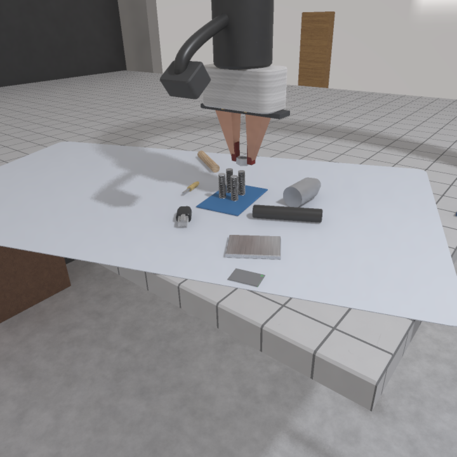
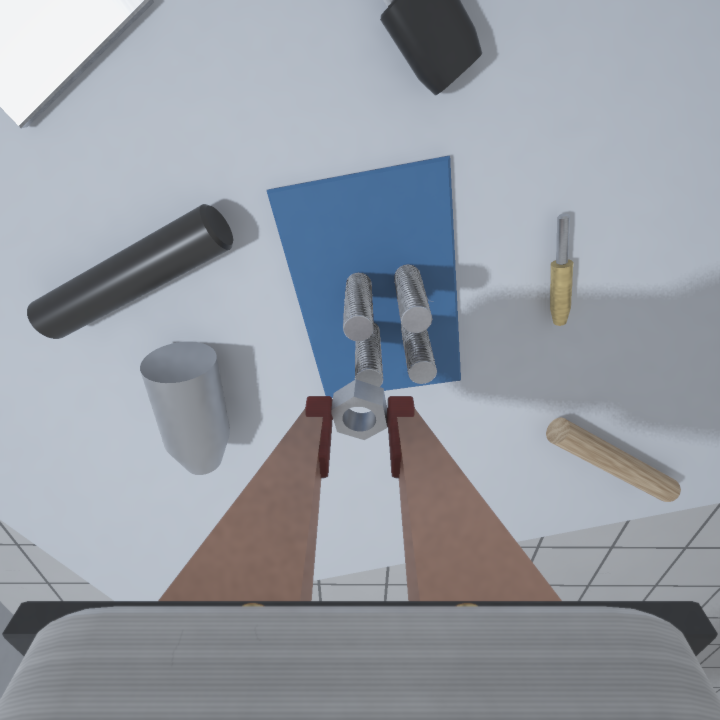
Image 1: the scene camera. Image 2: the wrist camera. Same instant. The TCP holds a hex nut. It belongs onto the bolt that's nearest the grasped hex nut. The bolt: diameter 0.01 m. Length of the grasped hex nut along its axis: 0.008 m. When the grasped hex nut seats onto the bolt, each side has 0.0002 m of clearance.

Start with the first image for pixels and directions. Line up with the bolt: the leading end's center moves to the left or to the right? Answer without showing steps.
left
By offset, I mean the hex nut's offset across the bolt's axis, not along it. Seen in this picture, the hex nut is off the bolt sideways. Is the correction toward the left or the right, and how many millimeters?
Toward the left, 2.2 mm
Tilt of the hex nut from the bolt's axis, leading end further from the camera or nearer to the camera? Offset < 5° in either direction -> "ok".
ok
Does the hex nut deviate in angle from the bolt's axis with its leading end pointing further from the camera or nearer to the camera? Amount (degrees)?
further, 2°
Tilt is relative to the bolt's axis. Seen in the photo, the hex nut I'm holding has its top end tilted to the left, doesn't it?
No
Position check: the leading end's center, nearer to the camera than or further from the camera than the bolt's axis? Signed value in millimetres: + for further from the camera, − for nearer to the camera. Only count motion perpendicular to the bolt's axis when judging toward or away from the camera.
-1.7
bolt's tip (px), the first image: [241, 171]
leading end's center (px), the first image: [243, 163]
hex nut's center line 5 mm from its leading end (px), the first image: [243, 160]
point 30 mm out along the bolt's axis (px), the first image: [241, 149]
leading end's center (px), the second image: [361, 401]
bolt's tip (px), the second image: [369, 380]
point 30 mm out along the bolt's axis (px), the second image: [370, 445]
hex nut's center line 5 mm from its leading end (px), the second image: [360, 411]
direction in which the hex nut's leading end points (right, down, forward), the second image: [0.07, -0.59, 0.81]
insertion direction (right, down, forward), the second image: [0.00, -0.58, 0.82]
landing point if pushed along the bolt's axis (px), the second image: [361, 380]
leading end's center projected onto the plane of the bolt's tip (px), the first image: [243, 171]
